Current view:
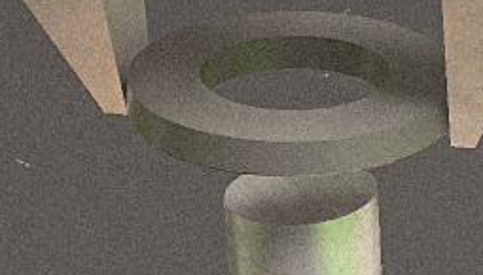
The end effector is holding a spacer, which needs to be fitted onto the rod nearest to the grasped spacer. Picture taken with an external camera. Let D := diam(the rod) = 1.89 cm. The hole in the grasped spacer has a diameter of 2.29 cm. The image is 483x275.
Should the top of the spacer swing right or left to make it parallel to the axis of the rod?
Left
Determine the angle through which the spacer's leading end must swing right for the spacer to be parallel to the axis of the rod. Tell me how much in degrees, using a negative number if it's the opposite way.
4
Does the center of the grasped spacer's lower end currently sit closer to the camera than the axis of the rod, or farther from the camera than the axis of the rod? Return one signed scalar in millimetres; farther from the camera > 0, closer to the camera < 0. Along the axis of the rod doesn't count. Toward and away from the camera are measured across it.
0
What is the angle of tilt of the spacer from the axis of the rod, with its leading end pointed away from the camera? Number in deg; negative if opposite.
1
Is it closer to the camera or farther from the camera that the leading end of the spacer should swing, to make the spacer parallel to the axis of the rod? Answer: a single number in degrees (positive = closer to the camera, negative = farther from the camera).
1
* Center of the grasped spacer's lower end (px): (295, 105)
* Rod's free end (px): (301, 190)
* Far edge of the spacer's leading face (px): (291, 42)
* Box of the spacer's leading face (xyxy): [128, 42, 458, 177]
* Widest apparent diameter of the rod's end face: 153 px
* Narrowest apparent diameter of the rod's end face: 66 px
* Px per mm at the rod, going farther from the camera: 3.5
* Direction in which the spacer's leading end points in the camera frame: [-0.05, 0.95, 0.30]
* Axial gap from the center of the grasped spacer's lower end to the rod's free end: 12 mm
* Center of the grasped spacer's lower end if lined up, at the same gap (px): (295, 104)
